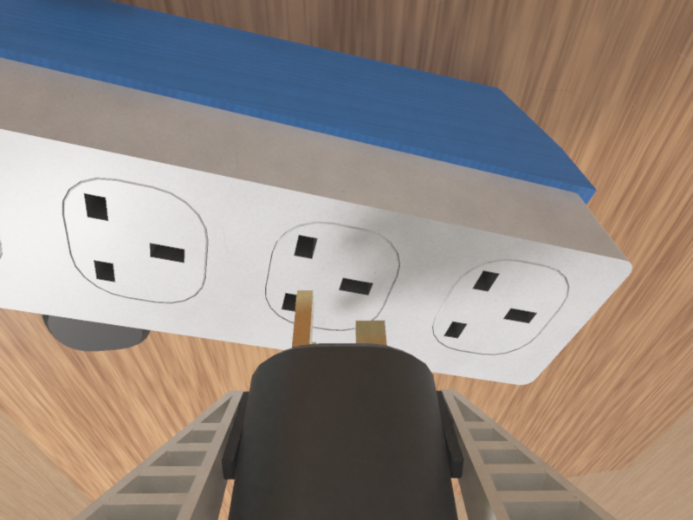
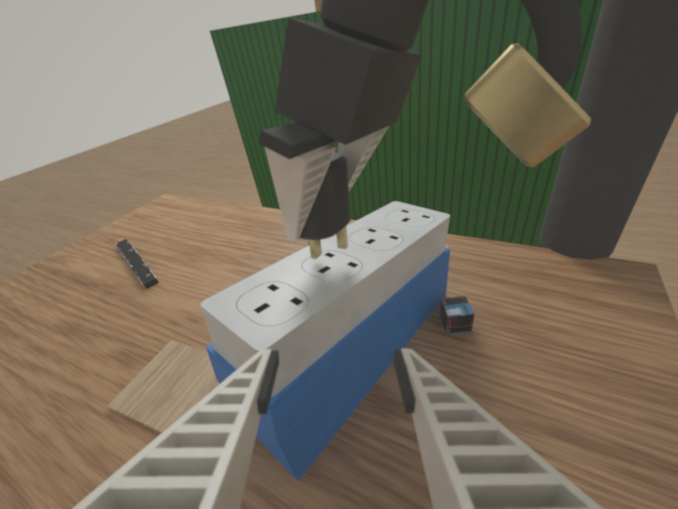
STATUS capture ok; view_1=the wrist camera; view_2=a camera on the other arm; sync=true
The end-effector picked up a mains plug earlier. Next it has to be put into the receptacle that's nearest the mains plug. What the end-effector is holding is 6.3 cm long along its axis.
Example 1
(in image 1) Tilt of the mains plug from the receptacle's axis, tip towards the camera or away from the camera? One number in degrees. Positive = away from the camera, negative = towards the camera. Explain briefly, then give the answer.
If it were straight, the mains plug would be seen about 49° from end-on
It's seen about 52° from end-on
Its tail end leans 52 - 49 = 3° away from the camera, so its tip points towards the camera
Answer: -3
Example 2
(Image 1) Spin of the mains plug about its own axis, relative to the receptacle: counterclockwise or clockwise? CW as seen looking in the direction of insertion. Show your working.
Across its tip, its midline runs from (301, 323) to (384, 323)
Matched to the receptacle, that would run from (301, 317) to (382, 329)
So it's rolled about 14° counterclockwise
Answer: counterclockwise
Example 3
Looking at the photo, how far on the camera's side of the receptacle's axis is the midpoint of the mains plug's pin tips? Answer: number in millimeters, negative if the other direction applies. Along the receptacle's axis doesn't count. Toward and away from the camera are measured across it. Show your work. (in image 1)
Image 1: tip at (342, 323), receptacle at (330, 282)
Image 2: tip at (322, 251), receptacle at (331, 265)
Let g be the gap along the axis, d the offset away from image 1's camera, and s the offset to the right in image 1
s ≈ 3.5 mm
In image 1 it looks 11.4 mm out along the axis: 0.69 g + 0.73 d - 0.01 s = 11.4
In image 2 it looks -6.0 mm across the axis (right is positive): -0.86 d - 0.51 s = -6.0
Solving: g = 11.4 mm, d = 4.9 mm
Answer: -4.9
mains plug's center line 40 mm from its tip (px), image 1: (343, 474)
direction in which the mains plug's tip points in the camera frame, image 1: [-0.01, -0.69, 0.72]
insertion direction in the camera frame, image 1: [-0.01, -0.65, 0.76]
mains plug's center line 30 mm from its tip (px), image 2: (317, 210)
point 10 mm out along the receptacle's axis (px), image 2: (331, 252)
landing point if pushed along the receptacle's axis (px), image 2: (323, 265)
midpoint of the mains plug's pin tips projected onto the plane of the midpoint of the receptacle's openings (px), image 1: (342, 294)
